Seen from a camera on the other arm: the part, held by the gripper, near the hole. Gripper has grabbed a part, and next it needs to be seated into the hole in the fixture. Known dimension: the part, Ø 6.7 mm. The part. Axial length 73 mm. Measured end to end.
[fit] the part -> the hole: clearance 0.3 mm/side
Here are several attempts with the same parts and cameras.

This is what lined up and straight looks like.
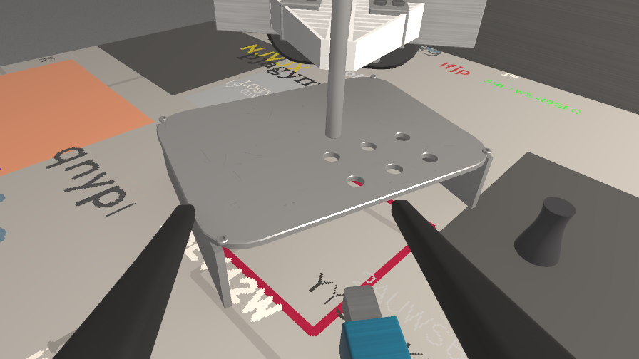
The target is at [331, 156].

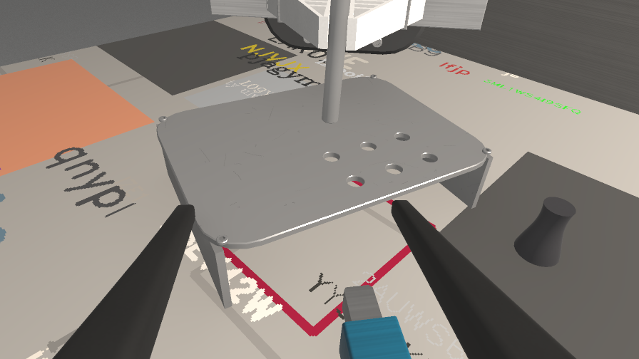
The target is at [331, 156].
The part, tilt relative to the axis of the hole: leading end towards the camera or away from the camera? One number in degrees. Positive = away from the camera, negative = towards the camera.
0
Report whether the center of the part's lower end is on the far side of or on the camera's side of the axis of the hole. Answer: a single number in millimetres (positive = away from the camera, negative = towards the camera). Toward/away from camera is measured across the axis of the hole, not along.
-3.3
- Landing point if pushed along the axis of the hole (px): [327, 160]

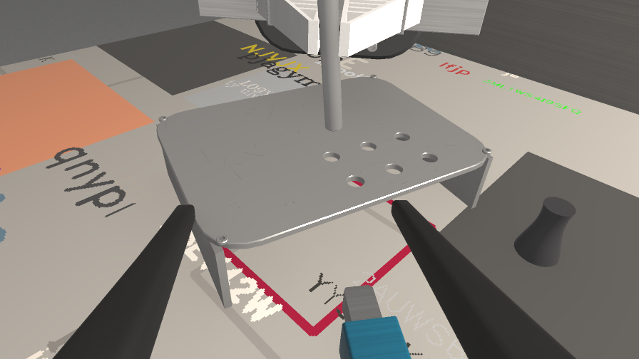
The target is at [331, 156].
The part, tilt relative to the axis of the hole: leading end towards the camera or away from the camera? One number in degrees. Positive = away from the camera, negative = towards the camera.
2
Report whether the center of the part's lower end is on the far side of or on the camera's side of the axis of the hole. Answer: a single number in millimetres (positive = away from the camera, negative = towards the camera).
-11.4
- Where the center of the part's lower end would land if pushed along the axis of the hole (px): [330, 171]

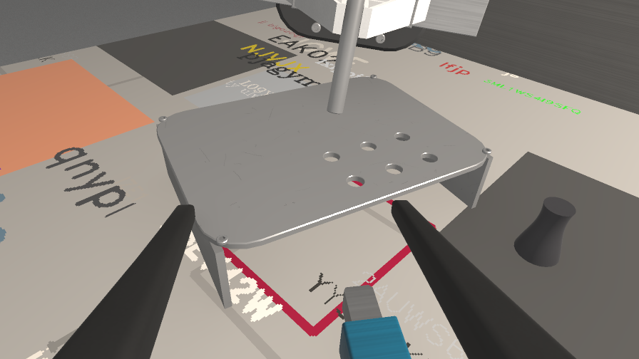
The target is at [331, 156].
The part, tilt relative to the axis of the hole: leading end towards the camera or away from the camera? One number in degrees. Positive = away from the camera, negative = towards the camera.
-16
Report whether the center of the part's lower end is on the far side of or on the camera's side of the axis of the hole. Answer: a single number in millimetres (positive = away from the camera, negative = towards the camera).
1.3
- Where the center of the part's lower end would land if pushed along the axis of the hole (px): [331, 155]

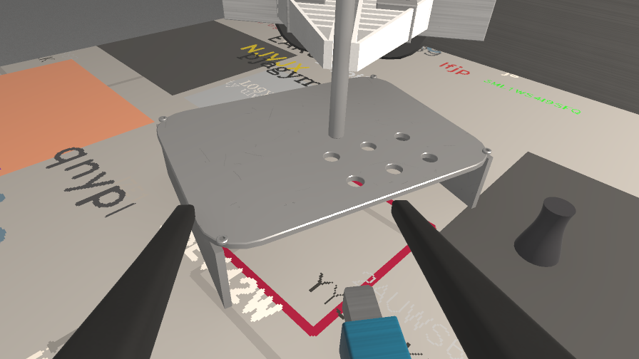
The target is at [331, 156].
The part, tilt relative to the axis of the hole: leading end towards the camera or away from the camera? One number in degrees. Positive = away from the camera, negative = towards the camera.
0
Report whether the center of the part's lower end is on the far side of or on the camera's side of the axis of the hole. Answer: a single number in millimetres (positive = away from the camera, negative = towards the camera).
0.6
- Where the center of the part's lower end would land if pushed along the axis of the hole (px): [334, 156]

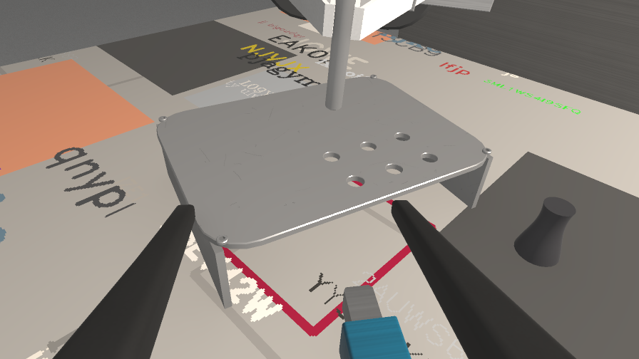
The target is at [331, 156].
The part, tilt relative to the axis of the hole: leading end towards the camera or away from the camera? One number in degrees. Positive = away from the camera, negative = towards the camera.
8
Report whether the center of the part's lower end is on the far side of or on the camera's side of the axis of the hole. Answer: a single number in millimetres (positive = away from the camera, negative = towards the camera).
-2.4
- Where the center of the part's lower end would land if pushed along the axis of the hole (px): [329, 159]

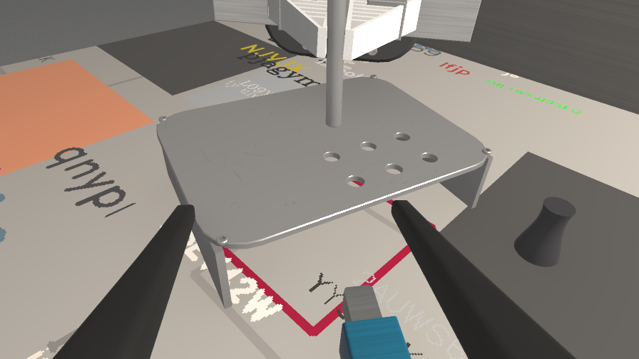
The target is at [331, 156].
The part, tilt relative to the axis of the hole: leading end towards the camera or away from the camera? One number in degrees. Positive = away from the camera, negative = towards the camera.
1
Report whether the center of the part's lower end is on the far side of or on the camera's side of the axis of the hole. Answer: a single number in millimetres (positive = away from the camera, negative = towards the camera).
4.1
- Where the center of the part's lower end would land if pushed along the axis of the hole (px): [331, 151]

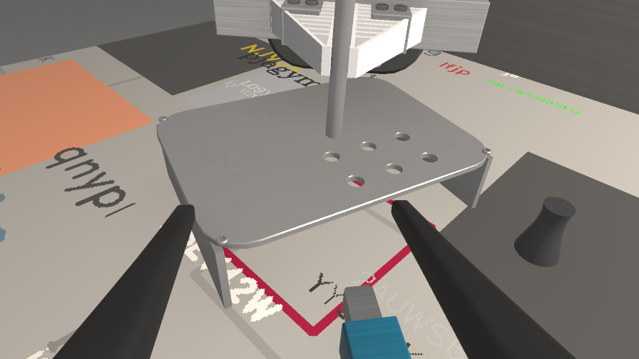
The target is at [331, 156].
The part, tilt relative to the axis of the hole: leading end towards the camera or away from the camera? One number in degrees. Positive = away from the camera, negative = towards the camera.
7
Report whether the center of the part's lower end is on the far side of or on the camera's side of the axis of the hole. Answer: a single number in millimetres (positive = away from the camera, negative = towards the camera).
1.4
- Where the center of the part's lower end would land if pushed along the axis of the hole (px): [331, 154]
